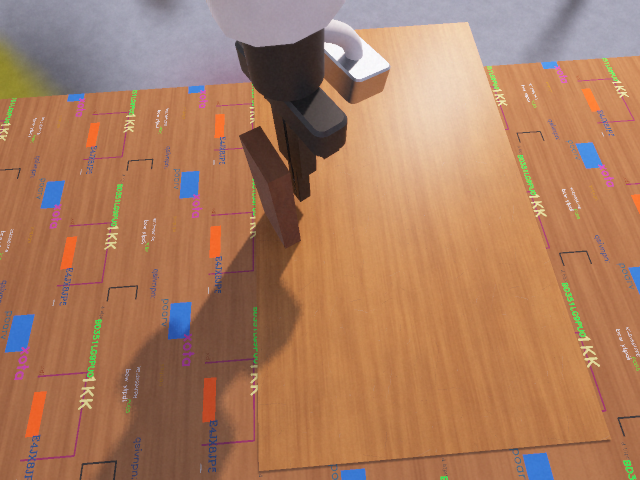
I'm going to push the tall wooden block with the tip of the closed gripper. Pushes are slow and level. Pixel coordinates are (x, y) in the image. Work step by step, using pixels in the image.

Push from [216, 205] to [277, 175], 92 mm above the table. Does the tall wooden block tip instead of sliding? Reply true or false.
Center of mass: [274, 196]
The push is 92 mm up, and the edge of the base is 9 mm past the center of mass.
Tipping takes table friction over about 0.1, and most tables have more.
Answer: true
